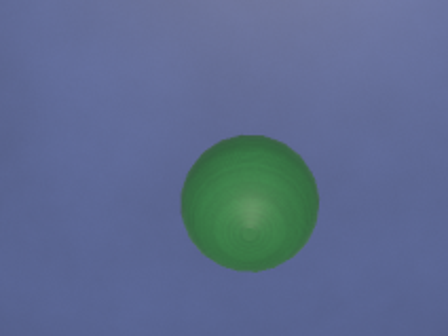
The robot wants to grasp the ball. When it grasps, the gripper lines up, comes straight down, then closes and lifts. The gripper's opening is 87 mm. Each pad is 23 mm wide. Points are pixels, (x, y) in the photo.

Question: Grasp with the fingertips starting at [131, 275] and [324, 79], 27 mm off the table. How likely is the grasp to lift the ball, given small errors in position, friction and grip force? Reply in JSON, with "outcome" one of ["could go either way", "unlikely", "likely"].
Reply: {"outcome": "could go either way"}
